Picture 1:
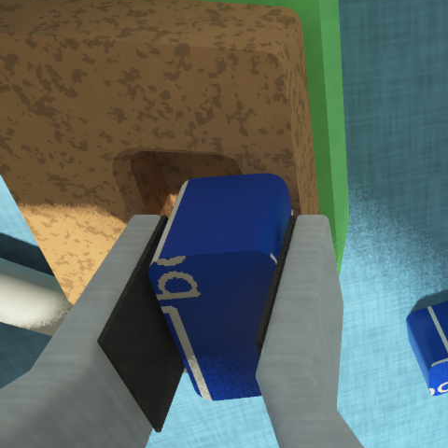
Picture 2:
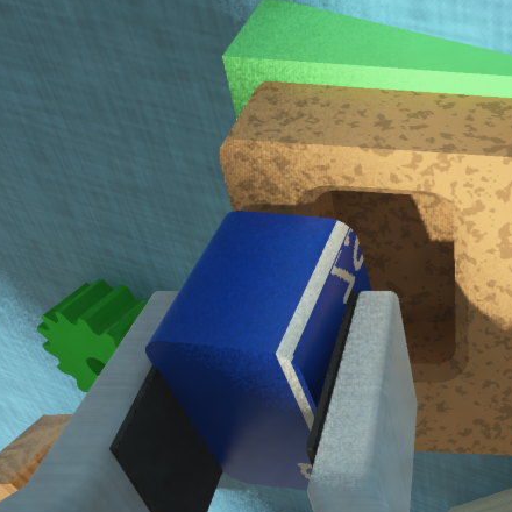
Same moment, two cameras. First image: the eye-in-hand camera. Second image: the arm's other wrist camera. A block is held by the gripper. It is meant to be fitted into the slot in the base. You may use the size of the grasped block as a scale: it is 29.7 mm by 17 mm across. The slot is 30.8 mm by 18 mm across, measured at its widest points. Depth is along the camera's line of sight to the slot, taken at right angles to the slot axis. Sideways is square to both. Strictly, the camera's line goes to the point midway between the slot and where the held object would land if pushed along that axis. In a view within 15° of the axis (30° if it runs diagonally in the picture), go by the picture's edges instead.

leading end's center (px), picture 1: (249, 249)
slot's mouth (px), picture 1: (198, 232)
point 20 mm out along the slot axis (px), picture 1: (159, 320)
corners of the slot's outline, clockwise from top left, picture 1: (119, 156), (235, 163), (262, 293), (167, 288)
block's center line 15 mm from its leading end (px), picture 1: (238, 307)
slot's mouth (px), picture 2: (388, 295)
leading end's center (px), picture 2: (314, 299)
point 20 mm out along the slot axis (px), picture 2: (362, 405)
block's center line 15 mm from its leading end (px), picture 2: (273, 389)
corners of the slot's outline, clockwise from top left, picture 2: (305, 197), (452, 206), (454, 375), (335, 369)
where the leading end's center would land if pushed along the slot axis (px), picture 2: (318, 286)
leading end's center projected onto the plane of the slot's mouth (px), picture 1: (253, 239)
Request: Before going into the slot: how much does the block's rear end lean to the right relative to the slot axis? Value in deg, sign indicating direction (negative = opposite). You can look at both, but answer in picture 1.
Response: +3.8
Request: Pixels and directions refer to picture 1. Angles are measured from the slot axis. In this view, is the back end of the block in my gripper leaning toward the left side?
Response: No
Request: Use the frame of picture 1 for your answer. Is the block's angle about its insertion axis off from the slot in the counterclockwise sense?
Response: Yes.
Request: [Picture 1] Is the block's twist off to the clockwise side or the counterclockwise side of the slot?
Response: counterclockwise
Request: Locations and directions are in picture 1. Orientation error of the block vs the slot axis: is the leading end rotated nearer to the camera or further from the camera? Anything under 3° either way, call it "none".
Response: further
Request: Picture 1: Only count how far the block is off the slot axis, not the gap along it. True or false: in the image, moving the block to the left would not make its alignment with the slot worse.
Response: True
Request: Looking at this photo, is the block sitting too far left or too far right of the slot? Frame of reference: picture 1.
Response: It's sitting too far right.
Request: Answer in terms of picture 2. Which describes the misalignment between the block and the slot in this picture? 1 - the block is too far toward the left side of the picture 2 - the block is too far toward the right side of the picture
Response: 1
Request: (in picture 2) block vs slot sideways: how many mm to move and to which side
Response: 9.2 mm, right
